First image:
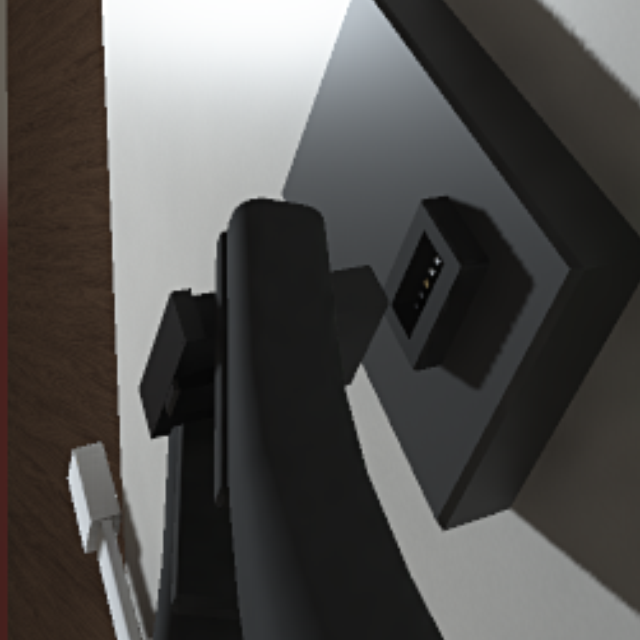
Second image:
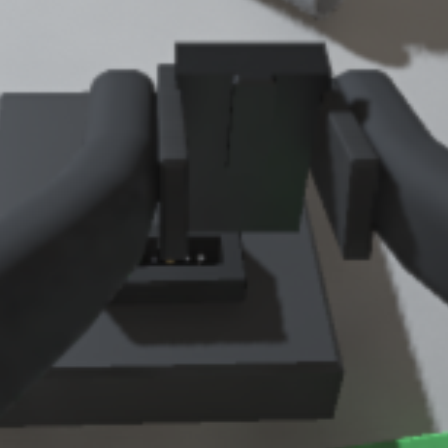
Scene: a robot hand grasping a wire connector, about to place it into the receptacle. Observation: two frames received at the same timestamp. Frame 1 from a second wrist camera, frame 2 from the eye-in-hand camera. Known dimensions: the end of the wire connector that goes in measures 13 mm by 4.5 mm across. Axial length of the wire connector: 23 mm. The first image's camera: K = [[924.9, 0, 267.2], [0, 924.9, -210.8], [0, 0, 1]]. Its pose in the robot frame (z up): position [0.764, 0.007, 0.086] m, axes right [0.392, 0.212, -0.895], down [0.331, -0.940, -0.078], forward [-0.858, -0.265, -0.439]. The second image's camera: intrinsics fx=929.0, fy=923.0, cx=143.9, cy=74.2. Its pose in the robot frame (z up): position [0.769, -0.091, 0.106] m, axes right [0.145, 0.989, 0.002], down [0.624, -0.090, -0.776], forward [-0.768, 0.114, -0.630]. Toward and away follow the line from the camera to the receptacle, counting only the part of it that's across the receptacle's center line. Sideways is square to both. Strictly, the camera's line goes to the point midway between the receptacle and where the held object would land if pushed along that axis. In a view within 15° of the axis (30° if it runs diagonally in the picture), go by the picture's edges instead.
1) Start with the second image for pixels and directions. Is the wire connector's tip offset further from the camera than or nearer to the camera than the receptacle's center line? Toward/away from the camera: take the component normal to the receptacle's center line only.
nearer
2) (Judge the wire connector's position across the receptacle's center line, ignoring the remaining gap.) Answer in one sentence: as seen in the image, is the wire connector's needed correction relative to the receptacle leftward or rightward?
Its needed correction is leftward.
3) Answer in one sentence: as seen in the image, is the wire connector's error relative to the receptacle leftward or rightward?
Its error is rightward.
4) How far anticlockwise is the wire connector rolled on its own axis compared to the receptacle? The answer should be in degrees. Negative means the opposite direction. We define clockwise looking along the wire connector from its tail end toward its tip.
-2
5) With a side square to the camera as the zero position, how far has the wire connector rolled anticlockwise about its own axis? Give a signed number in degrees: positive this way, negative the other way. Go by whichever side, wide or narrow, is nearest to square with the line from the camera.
8
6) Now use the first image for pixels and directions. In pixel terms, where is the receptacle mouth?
(416,285)
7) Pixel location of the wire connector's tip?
(362,324)
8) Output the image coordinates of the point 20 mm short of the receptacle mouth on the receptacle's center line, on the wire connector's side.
(270,312)
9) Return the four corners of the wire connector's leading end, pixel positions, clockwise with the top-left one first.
(371,264), (391,303), (353,384), (335,344)
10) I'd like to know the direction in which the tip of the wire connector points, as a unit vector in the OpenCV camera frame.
[0.90, 0.08, 0.44]
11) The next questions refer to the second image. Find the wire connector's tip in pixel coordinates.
(236,219)
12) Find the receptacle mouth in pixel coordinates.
(170,251)
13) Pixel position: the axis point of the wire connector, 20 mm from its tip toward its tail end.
(250,79)
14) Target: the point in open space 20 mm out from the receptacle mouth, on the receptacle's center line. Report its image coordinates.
(173,134)
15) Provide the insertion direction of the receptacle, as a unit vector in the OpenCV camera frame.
[0.00, 0.78, 0.63]
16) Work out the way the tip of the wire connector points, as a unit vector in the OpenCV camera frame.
[0.00, 0.78, 0.63]
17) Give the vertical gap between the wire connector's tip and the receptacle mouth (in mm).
14.1 mm
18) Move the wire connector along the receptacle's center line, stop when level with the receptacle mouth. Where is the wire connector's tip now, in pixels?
(229,298)
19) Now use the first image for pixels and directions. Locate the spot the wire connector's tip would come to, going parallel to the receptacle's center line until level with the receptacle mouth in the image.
(468,302)
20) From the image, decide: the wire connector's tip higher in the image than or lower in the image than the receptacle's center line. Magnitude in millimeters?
lower, 2.8 mm
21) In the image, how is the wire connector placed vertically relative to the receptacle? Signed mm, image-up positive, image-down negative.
-2.8 mm
